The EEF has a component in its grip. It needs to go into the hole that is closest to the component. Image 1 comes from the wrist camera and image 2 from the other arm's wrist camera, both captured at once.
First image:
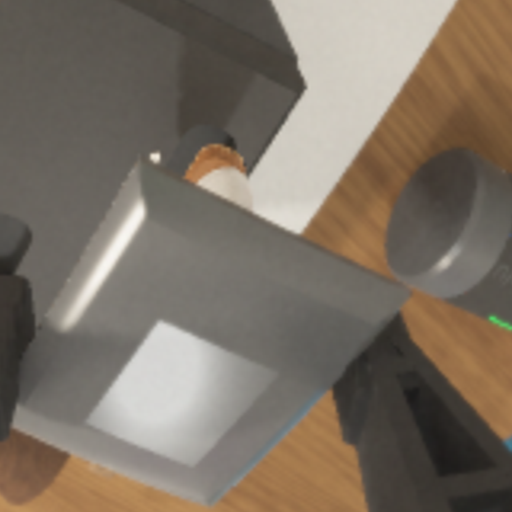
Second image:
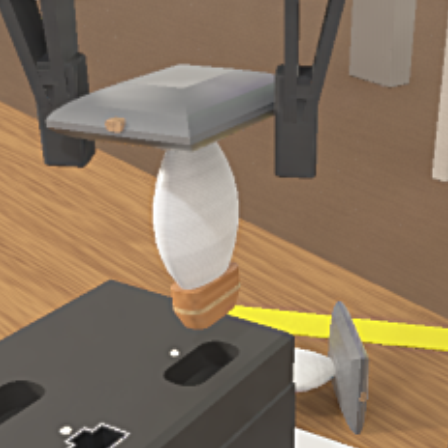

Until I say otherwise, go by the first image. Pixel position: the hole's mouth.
x=192, y=173

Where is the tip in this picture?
x=203, y=181

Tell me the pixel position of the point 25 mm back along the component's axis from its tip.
x=195, y=251

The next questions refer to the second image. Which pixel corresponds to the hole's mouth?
x=202, y=362

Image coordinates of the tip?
x=210, y=315

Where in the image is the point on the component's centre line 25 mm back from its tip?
x=199, y=222

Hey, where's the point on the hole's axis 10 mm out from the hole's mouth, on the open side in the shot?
x=200, y=329

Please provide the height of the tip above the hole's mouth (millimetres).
11.6 mm

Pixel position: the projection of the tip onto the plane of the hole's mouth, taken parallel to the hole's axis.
x=211, y=353

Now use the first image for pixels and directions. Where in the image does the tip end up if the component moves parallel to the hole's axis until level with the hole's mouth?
x=201, y=154

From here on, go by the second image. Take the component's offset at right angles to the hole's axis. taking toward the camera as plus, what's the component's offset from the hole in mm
-4.5 mm

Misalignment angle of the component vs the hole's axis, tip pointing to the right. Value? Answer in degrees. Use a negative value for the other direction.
4

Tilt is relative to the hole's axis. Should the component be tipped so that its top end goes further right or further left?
right

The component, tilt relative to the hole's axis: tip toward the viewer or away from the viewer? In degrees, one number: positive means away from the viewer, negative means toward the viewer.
-3

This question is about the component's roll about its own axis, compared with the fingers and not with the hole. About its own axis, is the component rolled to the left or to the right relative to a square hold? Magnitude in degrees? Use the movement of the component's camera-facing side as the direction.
left, 28°
